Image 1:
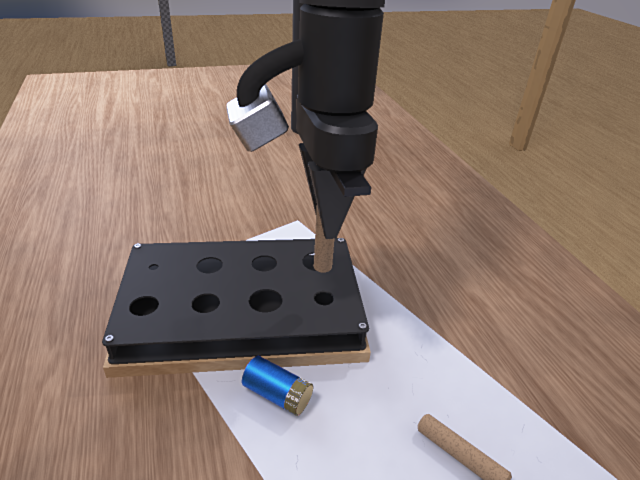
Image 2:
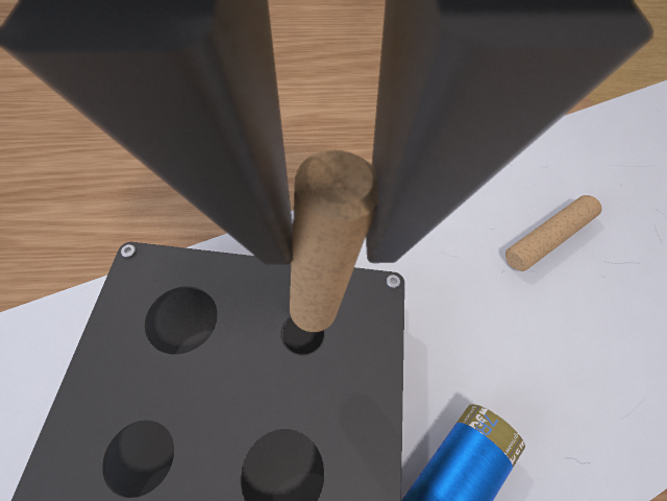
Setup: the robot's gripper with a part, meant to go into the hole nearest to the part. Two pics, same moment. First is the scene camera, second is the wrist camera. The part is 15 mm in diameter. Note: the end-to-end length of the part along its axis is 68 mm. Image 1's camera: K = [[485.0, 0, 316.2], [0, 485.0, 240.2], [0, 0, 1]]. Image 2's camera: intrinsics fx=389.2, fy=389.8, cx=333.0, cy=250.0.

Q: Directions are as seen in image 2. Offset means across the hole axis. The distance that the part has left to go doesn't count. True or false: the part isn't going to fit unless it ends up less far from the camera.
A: False

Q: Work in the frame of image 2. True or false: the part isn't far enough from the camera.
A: True

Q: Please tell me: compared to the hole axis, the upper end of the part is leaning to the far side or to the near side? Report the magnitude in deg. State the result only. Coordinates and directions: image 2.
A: near side, 1°
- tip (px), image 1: (322, 267)
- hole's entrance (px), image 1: (324, 297)
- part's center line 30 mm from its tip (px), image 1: (324, 239)
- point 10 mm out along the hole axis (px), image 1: (324, 289)
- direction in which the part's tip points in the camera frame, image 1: [-0.04, 0.76, 0.65]
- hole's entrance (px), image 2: (303, 333)
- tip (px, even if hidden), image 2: (313, 310)
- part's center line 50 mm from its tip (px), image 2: (328, 232)
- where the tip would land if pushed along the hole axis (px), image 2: (313, 343)
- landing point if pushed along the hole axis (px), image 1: (320, 301)

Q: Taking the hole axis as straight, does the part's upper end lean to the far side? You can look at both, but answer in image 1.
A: no

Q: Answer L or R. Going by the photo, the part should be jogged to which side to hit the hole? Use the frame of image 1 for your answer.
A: R
